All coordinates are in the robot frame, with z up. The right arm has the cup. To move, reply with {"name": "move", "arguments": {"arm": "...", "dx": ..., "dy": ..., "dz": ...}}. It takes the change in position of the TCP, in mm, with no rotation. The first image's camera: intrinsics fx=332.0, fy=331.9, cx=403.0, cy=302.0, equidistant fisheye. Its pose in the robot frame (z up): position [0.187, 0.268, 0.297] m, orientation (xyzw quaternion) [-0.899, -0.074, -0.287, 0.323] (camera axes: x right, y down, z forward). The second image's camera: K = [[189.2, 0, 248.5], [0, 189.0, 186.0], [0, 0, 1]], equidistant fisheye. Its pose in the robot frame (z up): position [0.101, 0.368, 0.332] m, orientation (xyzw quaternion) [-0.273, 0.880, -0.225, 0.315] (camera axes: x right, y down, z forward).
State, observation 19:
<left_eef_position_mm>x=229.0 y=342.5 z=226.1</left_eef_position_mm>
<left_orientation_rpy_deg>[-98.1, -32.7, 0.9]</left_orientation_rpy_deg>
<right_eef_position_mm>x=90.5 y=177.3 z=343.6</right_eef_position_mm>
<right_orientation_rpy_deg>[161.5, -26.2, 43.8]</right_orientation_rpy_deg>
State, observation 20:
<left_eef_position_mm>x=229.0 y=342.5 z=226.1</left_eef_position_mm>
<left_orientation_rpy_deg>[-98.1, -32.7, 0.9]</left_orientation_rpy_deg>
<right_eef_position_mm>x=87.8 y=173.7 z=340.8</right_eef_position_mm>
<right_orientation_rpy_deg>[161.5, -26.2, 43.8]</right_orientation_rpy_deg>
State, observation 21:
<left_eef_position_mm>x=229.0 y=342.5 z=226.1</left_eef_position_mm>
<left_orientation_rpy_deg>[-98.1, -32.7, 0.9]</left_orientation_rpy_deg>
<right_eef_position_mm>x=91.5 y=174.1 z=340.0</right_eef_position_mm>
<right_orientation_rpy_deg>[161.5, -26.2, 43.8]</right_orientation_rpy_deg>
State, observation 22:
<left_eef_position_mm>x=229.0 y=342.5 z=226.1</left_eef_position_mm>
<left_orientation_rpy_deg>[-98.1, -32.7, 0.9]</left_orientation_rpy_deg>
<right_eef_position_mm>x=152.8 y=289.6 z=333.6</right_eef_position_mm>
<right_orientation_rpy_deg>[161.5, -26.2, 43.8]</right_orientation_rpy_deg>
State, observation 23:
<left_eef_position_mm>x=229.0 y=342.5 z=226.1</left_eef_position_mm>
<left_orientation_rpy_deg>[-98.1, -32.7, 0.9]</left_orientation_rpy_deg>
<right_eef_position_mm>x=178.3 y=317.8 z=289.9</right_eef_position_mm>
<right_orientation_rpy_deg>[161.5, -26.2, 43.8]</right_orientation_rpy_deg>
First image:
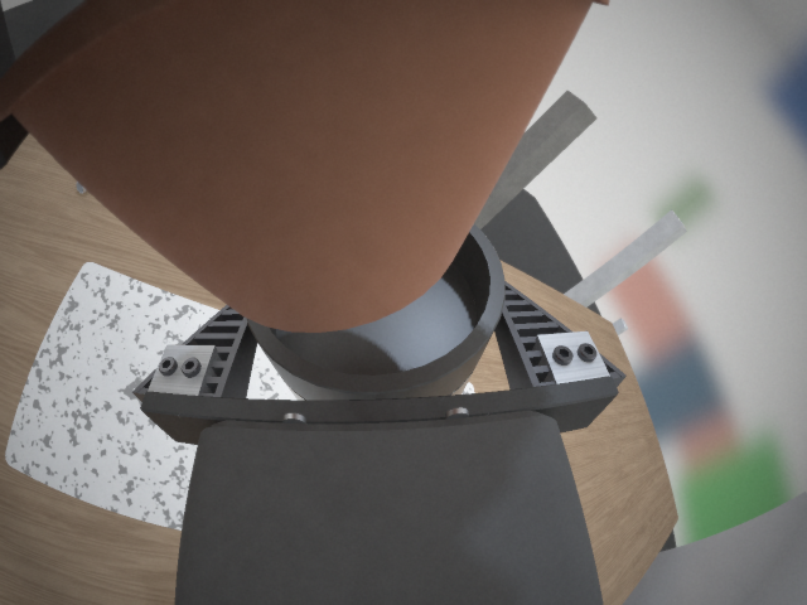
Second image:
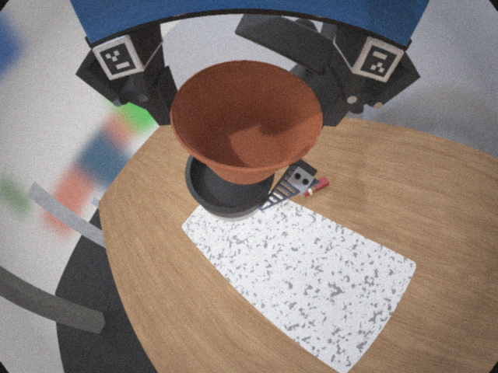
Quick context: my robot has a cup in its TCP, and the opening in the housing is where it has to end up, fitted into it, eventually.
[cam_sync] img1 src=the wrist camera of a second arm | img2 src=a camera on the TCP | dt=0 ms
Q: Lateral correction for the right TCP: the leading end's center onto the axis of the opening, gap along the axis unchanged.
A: {"name": "move", "arguments": {"arm": "right", "dx": 6.3, "dy": 10.1, "dz": 4.5}}
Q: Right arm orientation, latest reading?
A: [161.5, -26.2, 43.8]
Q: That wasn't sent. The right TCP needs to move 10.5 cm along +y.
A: {"name": "move", "arguments": {"arm": "right", "dx": 0.0, "dy": 105.0, "dz": 0.0}}
